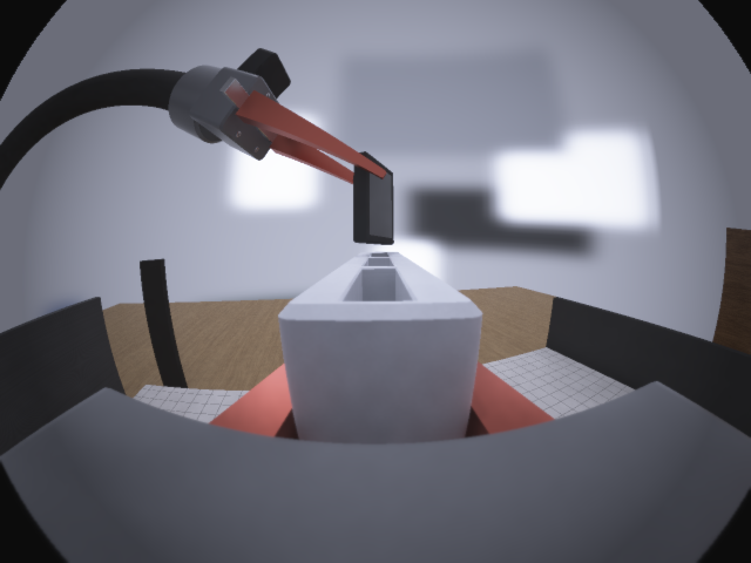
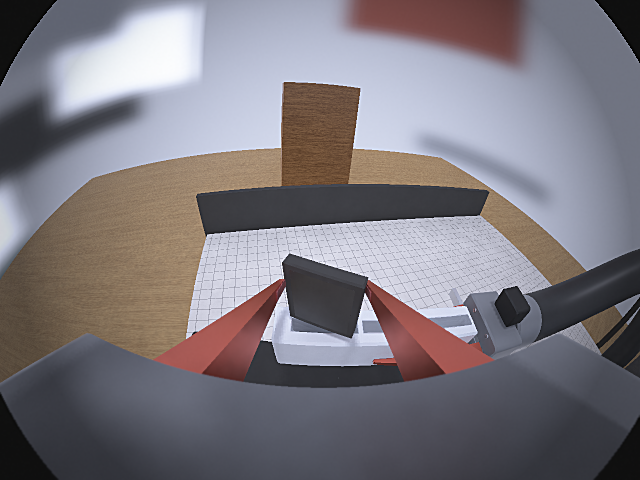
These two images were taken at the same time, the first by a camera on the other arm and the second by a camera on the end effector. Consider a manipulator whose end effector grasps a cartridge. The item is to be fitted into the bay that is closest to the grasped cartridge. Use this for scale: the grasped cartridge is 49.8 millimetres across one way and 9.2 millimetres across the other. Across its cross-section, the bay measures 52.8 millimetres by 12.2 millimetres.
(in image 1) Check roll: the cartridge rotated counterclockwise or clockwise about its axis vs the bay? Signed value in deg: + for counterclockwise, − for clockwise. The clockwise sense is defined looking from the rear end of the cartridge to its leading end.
-23
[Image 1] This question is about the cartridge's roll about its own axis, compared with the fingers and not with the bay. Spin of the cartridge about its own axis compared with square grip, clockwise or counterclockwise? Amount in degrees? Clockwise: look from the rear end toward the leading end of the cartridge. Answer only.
Clockwise, 23°
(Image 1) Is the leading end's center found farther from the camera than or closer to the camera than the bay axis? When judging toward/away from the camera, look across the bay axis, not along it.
Farther
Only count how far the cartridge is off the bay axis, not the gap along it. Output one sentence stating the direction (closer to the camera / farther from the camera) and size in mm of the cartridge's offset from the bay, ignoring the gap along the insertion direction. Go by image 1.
The cartridge is 2.5 mm farther from the camera.
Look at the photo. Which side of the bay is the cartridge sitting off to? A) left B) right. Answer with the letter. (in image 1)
A
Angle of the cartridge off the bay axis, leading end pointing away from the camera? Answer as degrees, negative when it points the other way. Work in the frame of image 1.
-3
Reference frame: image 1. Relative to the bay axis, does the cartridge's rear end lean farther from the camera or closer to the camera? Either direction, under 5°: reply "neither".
neither
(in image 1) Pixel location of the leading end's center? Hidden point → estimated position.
(375, 243)
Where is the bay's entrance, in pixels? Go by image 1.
(379, 254)
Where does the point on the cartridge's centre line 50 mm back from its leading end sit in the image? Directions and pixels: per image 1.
(375, 175)
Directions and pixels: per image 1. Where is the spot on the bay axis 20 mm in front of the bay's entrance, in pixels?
(378, 225)
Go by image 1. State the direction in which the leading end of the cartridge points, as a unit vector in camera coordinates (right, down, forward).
[0.01, 1.00, 0.10]
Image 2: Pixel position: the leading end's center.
(322, 323)
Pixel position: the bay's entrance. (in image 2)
(324, 326)
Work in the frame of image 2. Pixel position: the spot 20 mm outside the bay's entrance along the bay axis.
(327, 312)
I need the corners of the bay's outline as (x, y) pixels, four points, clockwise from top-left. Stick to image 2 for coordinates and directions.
(292, 317), (357, 320), (358, 333), (290, 330)
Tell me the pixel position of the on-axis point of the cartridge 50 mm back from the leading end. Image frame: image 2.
(323, 280)
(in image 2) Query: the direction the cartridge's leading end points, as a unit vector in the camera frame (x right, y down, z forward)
[-0.03, 0.79, 0.61]
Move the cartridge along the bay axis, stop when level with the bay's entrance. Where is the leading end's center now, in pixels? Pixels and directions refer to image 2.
(321, 328)
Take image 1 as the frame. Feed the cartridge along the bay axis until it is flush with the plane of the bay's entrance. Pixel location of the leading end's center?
(376, 254)
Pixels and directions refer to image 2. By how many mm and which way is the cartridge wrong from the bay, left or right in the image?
2.2 mm left
